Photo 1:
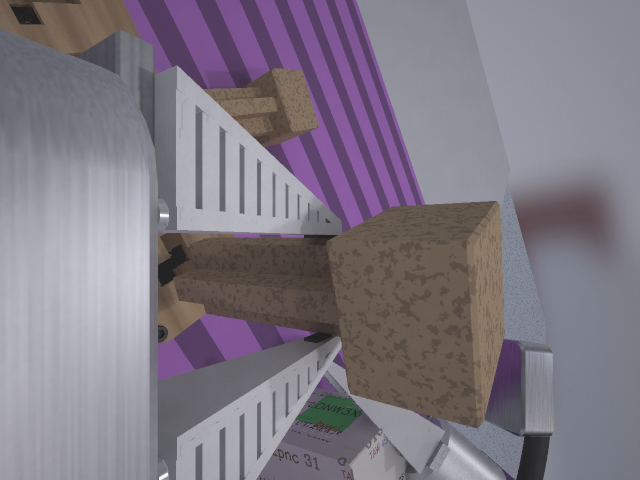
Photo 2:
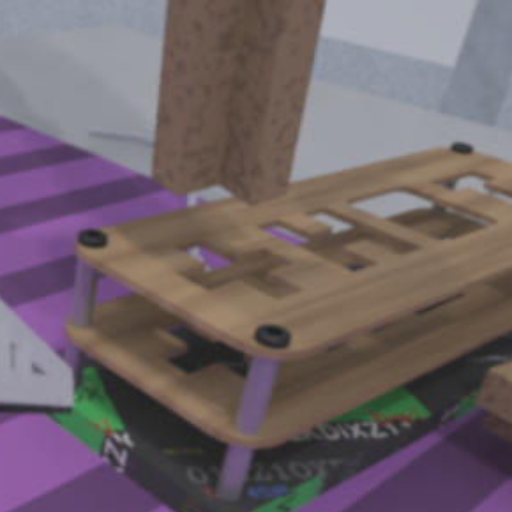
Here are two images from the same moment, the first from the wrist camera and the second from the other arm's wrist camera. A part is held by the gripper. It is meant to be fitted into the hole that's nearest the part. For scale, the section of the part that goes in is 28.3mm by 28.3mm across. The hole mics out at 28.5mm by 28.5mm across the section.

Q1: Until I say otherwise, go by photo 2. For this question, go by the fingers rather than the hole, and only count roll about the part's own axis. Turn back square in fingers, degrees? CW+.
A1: +16°
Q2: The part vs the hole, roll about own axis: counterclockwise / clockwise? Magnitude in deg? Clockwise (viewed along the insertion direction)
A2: 10° clockwise
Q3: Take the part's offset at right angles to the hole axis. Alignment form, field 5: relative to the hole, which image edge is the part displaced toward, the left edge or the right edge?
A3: Left edge
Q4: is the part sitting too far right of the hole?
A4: no
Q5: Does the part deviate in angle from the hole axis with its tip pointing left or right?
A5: right
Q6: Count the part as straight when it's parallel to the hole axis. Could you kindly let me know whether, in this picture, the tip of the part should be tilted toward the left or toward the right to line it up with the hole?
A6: The tip should be tilted toward the left.
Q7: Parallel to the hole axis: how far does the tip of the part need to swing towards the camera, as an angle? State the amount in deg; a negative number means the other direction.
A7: +8
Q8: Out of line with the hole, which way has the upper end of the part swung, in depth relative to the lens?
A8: Toward the lens
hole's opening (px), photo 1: (184, 261)
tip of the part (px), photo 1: (205, 275)
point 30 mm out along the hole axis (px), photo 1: (226, 254)
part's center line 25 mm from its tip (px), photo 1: (252, 279)
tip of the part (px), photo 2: (221, 173)
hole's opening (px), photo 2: (236, 267)
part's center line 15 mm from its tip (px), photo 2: (232, 98)
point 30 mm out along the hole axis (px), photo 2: (272, 123)
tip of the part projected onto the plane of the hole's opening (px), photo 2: (201, 262)
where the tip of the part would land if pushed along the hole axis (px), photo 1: (179, 278)
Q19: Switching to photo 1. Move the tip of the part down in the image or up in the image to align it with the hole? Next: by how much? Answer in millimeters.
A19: 6.8 mm up
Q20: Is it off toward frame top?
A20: No
